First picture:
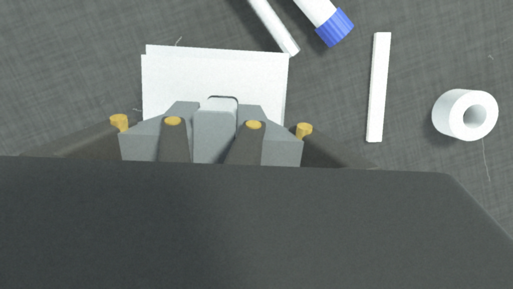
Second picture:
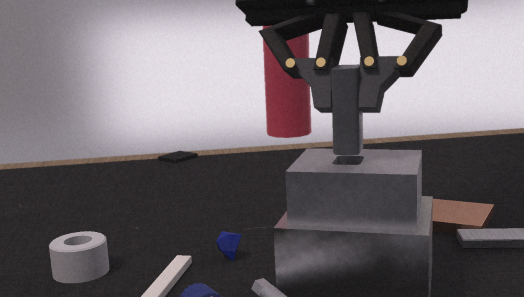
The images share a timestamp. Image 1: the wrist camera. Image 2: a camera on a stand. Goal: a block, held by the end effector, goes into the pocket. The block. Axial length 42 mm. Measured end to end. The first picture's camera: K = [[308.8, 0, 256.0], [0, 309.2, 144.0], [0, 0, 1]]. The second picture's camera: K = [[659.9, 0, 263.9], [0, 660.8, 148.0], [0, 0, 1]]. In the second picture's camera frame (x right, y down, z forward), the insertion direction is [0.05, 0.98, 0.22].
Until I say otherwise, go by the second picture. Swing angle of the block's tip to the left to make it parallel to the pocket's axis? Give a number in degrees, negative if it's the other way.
0
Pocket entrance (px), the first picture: (222, 117)
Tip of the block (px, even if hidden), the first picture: (221, 118)
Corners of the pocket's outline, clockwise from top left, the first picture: (206, 94), (238, 96), (236, 138), (206, 137)
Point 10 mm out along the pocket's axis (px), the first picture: (220, 121)
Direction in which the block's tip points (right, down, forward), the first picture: [-0.05, -0.24, 0.97]
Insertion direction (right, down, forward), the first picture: [-0.05, -0.24, 0.97]
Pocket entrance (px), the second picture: (348, 160)
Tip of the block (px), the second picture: (348, 151)
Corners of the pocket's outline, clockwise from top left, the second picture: (337, 155), (364, 155), (359, 165), (331, 164)
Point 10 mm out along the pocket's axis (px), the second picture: (348, 140)
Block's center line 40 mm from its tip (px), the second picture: (346, 70)
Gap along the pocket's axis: 4.6 mm
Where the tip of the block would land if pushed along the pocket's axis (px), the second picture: (348, 160)
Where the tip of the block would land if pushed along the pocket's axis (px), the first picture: (222, 117)
